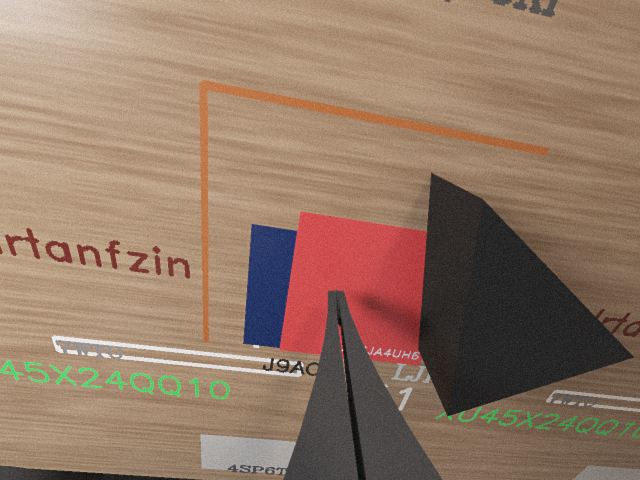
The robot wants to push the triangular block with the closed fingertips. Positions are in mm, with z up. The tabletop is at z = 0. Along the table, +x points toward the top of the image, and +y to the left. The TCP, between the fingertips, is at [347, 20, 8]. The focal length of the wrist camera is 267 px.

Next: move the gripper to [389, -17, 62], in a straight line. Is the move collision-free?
Yes
